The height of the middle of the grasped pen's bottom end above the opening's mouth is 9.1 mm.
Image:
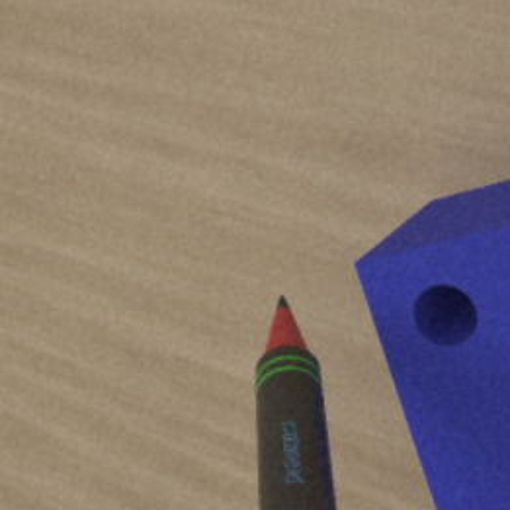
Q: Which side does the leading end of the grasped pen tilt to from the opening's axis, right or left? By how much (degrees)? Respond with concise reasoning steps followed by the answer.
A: Leading end at (282, 297)
50 mm back along its center line: (296, 490)
If it were straight, that would be at (118, 424)
The difference has a component of 162.6 px right
At about 7.1 px/mm, that's 162.6 / 7.1 = 22.9 mm
Its rear end leans asin(22.9 / 50) = 27° that way, so its leading end points left
Answer: 27 deg left

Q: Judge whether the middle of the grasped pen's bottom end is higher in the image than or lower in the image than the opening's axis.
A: Higher

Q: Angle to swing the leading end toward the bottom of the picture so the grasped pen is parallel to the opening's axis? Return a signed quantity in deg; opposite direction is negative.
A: +7

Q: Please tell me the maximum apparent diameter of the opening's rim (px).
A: 66

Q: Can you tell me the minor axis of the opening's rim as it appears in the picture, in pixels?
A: 59

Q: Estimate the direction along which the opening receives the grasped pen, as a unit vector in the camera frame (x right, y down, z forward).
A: [0.50, -0.39, 0.77]

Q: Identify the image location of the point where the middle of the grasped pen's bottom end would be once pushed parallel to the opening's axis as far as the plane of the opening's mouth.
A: (305, 280)
